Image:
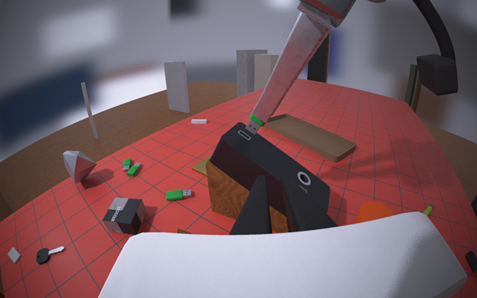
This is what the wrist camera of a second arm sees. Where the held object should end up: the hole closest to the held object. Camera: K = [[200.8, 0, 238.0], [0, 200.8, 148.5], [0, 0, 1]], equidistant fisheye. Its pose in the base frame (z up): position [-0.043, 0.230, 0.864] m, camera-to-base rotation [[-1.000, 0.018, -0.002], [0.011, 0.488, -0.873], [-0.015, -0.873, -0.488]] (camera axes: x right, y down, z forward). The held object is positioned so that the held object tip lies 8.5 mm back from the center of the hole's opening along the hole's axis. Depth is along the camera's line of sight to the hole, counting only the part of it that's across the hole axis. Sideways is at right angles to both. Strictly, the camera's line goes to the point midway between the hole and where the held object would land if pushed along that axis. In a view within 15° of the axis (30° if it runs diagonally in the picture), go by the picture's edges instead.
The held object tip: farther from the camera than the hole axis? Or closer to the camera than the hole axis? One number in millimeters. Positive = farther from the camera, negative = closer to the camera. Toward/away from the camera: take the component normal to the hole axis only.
0

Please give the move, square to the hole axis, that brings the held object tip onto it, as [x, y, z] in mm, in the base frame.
[2.6, -1.2, 1.5]

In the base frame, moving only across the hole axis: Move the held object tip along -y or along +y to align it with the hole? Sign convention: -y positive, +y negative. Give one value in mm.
1

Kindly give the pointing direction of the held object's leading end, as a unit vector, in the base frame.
[0.48, -0.10, -0.87]

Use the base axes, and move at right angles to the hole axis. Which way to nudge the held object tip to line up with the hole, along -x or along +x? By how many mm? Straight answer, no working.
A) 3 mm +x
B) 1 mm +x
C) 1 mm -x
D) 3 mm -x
A

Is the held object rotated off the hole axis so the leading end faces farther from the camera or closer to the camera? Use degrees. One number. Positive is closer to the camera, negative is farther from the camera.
7

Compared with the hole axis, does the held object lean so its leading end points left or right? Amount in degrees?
Left, 1°

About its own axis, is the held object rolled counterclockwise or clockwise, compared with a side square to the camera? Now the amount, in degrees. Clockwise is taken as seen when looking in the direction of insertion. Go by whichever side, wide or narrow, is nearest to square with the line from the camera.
Hard to tell from this view: probably between 31° clockwise and 6° counterclockwise. I'd look again from closer, or from another side.

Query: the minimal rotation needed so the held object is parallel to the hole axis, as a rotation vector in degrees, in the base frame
[-5, 3, -3]

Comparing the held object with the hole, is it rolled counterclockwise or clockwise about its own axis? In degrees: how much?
Can't tell exactly from this view: probably between 32° clockwise and 6° counterclockwise. I'd look again from closer, or from another side.

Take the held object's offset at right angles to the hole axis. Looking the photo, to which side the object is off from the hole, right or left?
Right

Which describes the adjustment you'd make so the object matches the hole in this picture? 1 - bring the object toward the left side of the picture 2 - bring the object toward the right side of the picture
1

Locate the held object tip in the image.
[250, 130]

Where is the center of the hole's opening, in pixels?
[244, 135]

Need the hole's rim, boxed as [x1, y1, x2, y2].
[238, 130, 250, 139]

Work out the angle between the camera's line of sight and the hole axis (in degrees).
57°

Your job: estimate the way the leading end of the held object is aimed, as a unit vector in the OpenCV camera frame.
[-0.46, 0.72, 0.51]

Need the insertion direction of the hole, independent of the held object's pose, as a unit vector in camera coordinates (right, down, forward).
[-0.41, 0.68, 0.61]

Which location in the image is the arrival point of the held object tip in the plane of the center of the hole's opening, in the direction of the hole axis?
[246, 136]

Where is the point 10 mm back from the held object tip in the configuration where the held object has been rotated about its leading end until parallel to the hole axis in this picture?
[255, 123]
